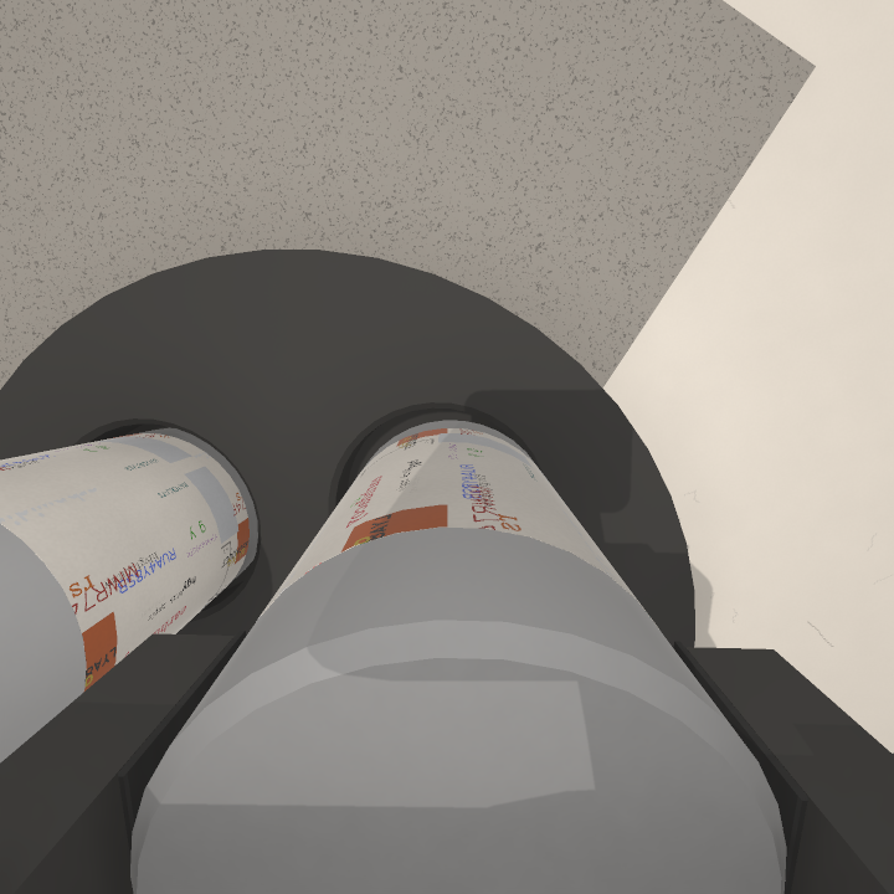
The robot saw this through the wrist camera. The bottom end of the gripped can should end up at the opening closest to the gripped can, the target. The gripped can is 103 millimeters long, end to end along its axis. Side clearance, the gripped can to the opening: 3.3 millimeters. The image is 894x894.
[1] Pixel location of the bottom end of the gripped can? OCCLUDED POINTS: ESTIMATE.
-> (450, 515)

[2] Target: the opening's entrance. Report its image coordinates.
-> (438, 513)

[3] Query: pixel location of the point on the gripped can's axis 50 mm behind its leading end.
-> (452, 605)

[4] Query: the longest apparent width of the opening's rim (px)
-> 210 px

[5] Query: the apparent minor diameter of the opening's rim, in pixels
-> 199 px

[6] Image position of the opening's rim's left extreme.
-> (334, 502)

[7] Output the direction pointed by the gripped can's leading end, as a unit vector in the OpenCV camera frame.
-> [0.00, -0.23, 0.97]

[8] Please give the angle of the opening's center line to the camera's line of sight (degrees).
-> 20°

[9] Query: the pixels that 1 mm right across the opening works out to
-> 2.9

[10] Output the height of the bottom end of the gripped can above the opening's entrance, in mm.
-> 3.5 mm

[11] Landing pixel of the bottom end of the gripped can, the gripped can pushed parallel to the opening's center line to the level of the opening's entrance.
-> (451, 512)

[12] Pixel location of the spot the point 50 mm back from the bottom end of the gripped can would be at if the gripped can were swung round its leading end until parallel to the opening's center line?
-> (446, 594)

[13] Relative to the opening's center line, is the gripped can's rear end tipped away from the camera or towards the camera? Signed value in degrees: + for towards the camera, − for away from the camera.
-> -3

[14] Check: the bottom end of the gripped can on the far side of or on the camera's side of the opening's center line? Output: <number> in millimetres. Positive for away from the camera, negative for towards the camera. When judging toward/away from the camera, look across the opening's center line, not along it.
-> -1.0

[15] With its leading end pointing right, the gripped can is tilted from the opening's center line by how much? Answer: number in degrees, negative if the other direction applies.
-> -2

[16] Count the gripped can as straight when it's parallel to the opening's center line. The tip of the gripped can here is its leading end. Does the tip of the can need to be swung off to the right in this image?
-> Yes.

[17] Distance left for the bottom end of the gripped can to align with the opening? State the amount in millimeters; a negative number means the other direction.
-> 4.3

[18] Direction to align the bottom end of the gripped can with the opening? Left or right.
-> Left

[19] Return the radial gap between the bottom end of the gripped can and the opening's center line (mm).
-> 4.4 mm
